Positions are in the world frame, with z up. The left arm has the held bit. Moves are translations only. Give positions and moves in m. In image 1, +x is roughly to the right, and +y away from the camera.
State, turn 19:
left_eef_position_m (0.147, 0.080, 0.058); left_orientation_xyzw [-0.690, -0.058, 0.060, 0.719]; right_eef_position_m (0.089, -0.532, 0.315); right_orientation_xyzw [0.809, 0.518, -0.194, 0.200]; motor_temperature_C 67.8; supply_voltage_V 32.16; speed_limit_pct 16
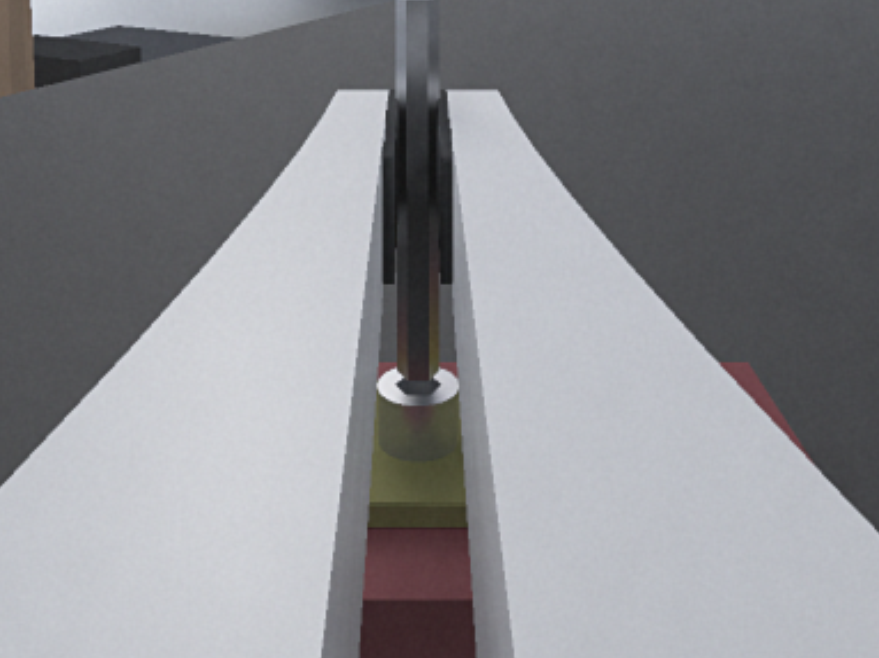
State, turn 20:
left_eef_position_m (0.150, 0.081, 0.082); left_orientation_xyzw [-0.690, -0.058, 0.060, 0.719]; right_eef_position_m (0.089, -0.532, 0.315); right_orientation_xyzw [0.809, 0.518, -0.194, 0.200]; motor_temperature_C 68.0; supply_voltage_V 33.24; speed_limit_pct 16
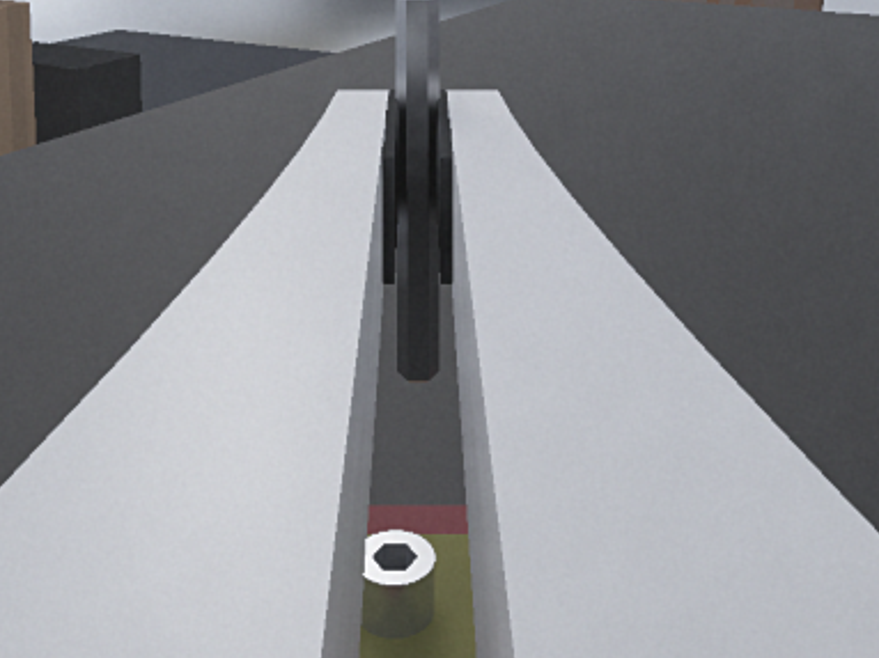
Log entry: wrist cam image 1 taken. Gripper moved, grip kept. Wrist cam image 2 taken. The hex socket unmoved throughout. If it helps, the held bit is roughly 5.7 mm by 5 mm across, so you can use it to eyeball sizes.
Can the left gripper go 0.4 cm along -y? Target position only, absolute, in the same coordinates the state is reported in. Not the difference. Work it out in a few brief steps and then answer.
Now at (0.150, 0.081, 0.082)
Move by (0.000, -0.004, 0.000)
x: 0.150 + 0.000 = 0.150
y: 0.081 - 0.004 = 0.077
z: 0.082 + 0.000 = 0.082
Answer: (0.150, 0.077, 0.082)
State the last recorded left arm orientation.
[-0.690, -0.058, 0.060, 0.719]
